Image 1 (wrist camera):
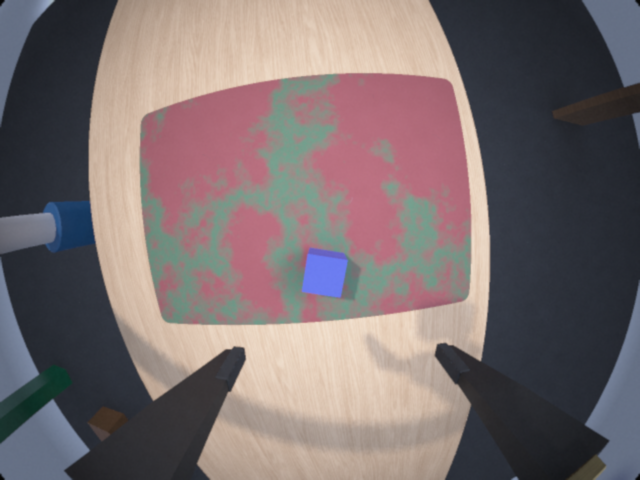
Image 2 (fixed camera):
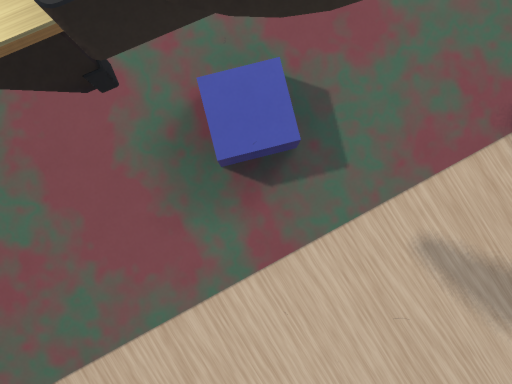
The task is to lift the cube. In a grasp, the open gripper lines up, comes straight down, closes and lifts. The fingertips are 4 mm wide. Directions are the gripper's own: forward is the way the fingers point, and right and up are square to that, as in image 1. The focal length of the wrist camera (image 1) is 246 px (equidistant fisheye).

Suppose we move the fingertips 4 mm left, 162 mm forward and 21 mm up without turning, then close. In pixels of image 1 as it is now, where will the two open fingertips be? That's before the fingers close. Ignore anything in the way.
[285, 246] and [366, 247]

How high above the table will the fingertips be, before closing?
14 mm

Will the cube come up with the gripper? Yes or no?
No

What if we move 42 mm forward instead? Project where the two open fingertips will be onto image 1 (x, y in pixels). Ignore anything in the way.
[265, 314] and [407, 313]

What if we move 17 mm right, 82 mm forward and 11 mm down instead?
[300, 306] and [409, 304]

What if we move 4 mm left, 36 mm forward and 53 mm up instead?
[250, 224] and [410, 225]

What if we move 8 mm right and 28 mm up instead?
[259, 293] and [462, 290]
